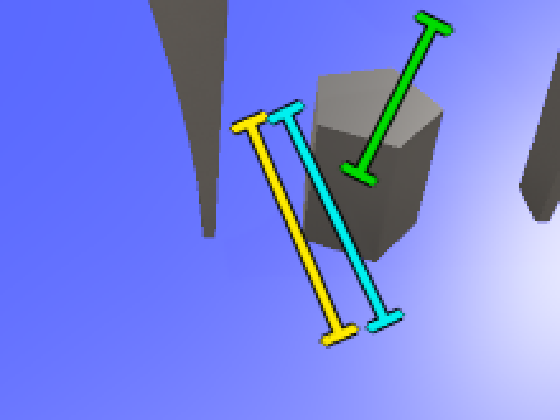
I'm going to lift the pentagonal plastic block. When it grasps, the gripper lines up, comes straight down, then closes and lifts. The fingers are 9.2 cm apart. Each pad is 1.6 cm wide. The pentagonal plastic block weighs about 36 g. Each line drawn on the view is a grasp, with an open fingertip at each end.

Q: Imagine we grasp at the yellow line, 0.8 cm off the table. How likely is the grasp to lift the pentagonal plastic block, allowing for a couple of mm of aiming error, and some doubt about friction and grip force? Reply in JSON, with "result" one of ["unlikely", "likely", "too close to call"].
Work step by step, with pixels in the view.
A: Open fingertips: [249, 122] and [339, 334]
Way in: clear.
The fingers overlap it by 3.7 cm from their tips.
They only catch its edge, so the first finger pushes it aside.
Answer: {"result": "unlikely"}
